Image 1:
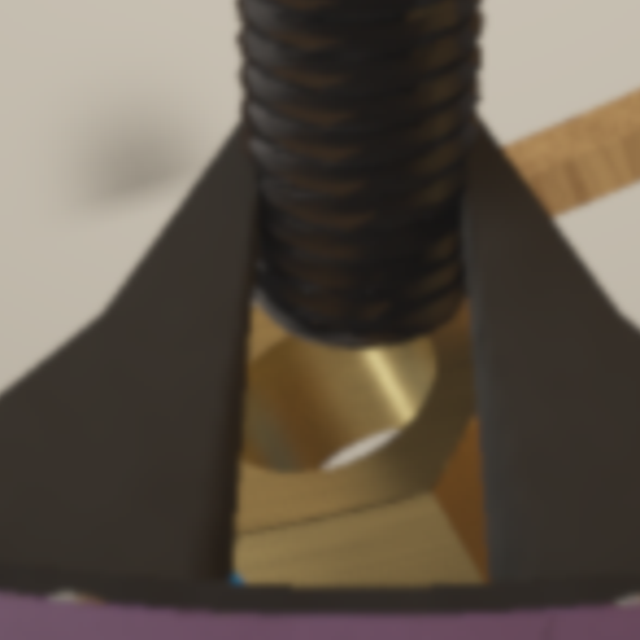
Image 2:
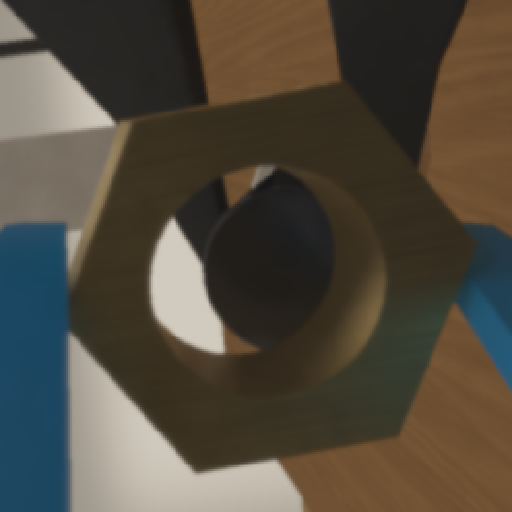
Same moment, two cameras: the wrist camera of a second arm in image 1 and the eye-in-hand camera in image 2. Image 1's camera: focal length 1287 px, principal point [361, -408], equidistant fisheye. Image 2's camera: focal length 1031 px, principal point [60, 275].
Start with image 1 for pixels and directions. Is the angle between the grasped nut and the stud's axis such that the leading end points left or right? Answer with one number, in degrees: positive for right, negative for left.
-21
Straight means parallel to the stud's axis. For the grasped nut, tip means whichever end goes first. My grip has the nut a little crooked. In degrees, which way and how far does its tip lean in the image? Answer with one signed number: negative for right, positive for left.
21°
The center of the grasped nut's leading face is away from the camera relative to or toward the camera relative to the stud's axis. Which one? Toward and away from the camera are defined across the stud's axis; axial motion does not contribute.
toward
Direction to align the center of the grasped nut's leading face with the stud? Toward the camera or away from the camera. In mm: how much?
away, 5.2 mm
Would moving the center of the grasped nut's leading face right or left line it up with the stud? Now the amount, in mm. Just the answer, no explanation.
right, 3.8 mm
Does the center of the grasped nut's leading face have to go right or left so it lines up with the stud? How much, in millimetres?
right, 3.8 mm
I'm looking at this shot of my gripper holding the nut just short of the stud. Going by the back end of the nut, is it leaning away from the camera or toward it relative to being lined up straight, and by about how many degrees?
Toward the camera, 2°
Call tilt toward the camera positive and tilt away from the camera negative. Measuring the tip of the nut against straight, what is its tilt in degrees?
-2°
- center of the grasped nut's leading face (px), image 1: [325, 389]
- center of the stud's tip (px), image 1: [360, 283]
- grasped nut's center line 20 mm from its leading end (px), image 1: [390, 500]
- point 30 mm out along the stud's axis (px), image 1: [360, 467]
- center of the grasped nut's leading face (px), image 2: [235, 257]
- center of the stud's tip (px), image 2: [285, 274]
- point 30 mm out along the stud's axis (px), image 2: [244, 337]
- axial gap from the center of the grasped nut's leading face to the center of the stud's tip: 11.1 mm
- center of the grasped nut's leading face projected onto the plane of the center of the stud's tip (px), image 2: [251, 239]
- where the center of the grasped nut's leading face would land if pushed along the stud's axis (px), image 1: [324, 314]
